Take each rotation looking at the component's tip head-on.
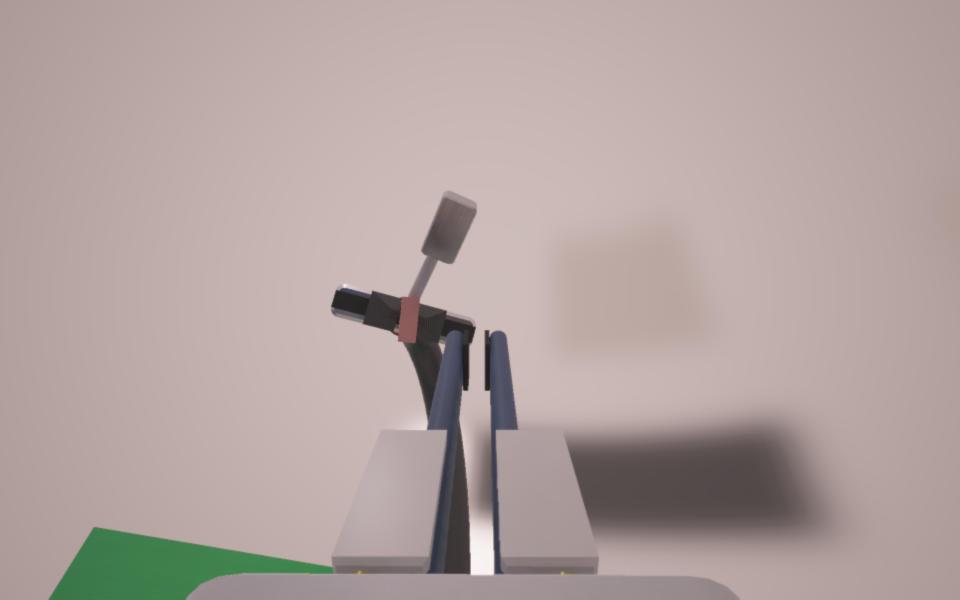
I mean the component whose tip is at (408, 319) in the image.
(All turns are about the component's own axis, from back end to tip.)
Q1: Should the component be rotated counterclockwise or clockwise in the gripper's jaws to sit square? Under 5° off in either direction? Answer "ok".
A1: clockwise
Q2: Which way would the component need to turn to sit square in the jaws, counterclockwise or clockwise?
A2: clockwise
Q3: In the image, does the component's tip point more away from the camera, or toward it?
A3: toward
